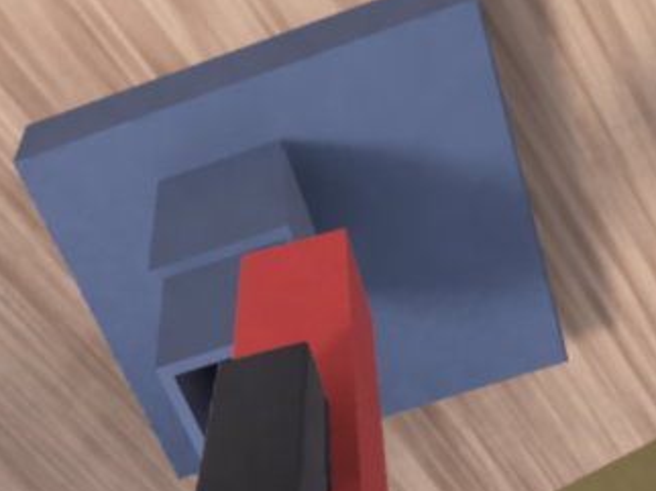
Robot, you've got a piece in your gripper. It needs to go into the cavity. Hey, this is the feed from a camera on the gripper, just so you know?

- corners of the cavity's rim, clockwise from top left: [173, 375], [278, 342], [314, 427], [214, 458]
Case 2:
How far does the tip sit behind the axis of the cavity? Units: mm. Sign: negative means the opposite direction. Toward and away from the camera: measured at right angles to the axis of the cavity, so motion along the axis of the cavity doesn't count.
-21.4
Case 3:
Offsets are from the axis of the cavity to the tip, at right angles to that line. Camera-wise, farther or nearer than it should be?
Nearer
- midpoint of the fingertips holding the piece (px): [305, 470]
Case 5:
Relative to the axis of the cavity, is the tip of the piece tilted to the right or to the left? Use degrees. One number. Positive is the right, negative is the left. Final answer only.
+3
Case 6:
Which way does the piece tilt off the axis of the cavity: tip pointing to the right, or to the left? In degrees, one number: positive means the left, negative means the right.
-3
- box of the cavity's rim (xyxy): [173, 342, 314, 458]
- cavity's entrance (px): [245, 402]
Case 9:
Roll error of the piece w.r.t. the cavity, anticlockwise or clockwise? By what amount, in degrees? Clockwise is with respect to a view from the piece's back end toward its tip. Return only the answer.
clockwise, 2°
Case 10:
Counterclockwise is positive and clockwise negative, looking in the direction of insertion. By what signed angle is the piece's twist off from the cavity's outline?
-2°
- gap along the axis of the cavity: 4.2 mm
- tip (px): [308, 286]
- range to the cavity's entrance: 17.9 cm
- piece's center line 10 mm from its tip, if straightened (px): [312, 324]
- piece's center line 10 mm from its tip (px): [308, 323]
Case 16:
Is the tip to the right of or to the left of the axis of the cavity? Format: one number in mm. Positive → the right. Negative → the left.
+9.9
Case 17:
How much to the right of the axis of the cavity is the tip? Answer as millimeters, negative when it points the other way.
+9.9
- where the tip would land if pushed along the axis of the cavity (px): [306, 272]
